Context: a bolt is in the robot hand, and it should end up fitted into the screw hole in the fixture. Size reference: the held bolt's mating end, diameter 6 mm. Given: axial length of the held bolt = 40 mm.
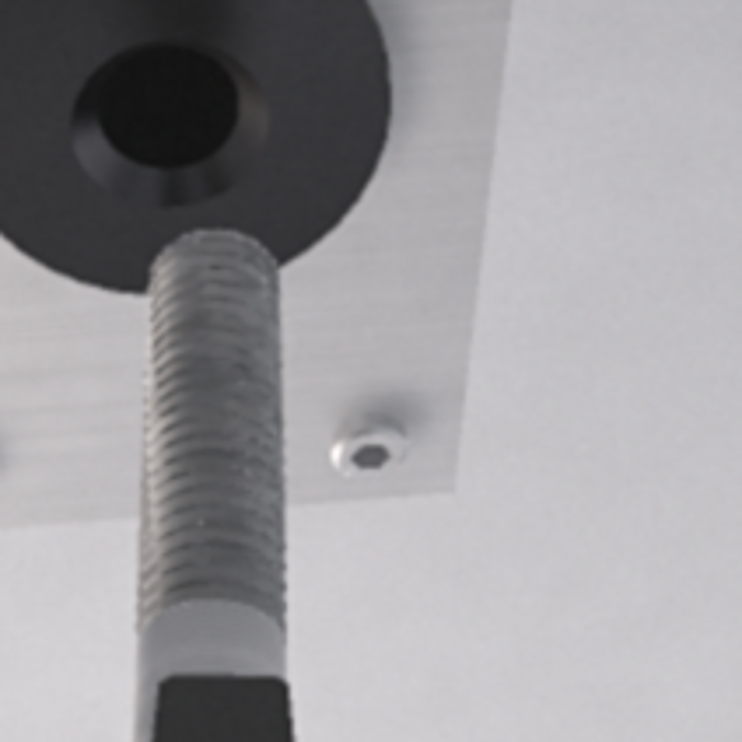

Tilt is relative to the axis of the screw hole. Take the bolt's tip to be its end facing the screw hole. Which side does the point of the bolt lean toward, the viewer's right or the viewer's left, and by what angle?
The viewer's right, 3.9°

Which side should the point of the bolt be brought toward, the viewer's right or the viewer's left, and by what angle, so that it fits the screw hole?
The viewer's left, 3.9°

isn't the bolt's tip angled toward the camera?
no

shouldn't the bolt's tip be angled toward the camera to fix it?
yes

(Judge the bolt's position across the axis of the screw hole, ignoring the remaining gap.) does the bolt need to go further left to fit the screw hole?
yes

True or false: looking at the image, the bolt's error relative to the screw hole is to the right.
True

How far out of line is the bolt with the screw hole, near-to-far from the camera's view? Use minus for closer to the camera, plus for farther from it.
+1.2 mm

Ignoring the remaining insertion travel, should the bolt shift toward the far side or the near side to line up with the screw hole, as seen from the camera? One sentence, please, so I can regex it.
It should shift toward the near side.

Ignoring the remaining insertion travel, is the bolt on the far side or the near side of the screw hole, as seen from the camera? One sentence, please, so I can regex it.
It is on the far side.
